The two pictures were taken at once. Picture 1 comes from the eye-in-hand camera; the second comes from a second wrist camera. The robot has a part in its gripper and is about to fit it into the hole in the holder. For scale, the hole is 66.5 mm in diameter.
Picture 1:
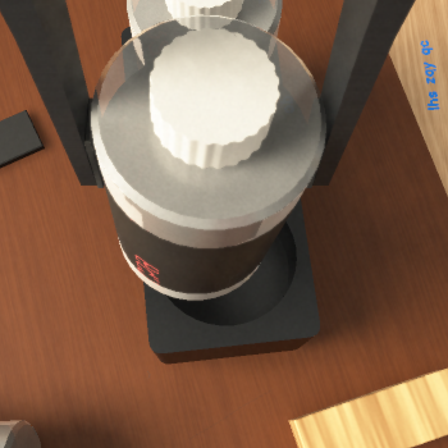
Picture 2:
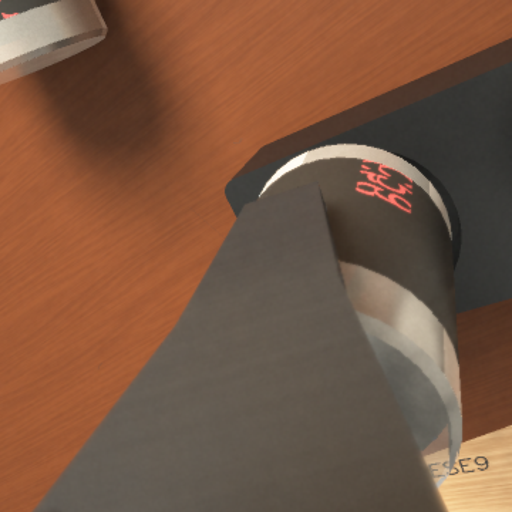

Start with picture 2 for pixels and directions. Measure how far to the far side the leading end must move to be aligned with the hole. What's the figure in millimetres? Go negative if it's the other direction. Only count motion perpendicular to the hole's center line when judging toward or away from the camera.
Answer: +12.7
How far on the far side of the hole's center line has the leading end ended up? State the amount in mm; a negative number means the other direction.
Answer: -12.7
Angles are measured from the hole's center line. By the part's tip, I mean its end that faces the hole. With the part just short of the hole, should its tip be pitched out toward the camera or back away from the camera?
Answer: Back away from the camera
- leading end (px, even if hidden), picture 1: (193, 228)
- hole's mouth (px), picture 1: (225, 255)
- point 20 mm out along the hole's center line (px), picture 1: (226, 241)
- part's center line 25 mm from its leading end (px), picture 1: (197, 204)
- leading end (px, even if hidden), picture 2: (349, 240)
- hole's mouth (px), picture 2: (367, 241)
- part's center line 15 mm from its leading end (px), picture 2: (344, 264)
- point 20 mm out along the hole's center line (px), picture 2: (361, 264)
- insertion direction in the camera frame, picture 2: [0.18, -0.53, 0.83]
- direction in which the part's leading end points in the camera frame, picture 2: [0.16, -0.59, 0.79]
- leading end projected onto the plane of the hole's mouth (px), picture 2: (361, 204)
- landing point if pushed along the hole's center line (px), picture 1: (195, 252)
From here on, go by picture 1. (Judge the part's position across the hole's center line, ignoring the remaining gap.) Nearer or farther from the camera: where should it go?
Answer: nearer
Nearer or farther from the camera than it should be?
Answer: farther
